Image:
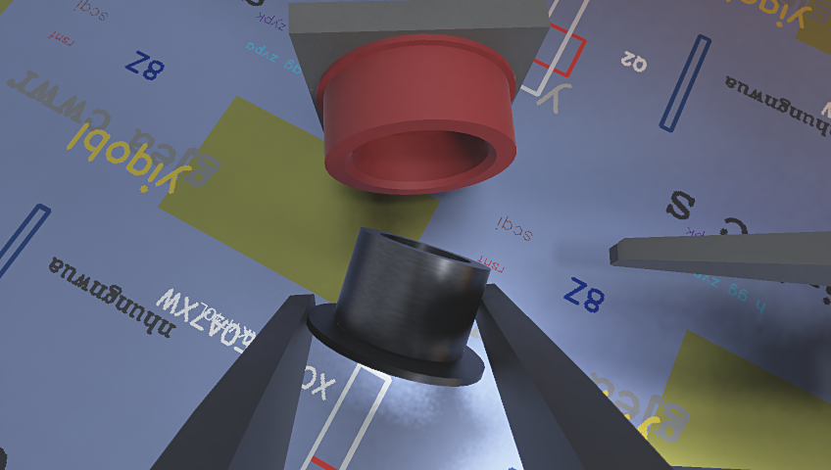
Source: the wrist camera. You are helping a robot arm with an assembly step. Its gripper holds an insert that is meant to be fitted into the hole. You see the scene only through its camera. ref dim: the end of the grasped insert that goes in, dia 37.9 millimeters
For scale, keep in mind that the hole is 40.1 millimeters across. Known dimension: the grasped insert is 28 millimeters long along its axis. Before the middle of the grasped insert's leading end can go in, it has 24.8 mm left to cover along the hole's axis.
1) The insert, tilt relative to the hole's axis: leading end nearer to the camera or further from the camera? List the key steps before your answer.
If it were straight, the insert would be seen about 79° from end-on
It's seen about 94° from end-on
Its tail end leans 94 - 79 = 15° further from the camera, so its leading end points nearer to the camera
So: Nearer
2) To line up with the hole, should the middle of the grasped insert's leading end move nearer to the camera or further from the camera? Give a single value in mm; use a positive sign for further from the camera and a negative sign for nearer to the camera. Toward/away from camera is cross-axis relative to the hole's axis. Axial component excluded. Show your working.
Leading end at [425, 247], hole at [420, 164]
Gap along the axis ≈ 24.8 mm
Pushed straight in, it lands at [419, 164]
Its miss has a component of 0.3 px nearer to the camera
Scale that way ≈ 1.3 px/mm
Offset = 0.3 / 1.3 = 0.2 mm
So: 0.2
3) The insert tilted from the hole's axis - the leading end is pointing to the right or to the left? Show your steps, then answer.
Leading end at [425, 247]
20 mm back along its center line: [404, 315]
If it were straight, that would be at [430, 320]
The difference has a component of 26.7 px to the left
At about 3.64 px/mm, that's 26.7 / 3.64 = 7.3 mm
Its tail end leans asin(7.3 / 20) = 21° that way, so its leading end points to the right
So: Right
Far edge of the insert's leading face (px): [431, 245]
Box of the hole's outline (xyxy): [351, 133, 489, 187]
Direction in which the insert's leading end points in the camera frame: [0.30, -0.95, -0.05]
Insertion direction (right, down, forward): [-0.06, -0.97, 0.23]
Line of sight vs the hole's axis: 68 degrees
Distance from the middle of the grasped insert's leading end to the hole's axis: 0.3 mm
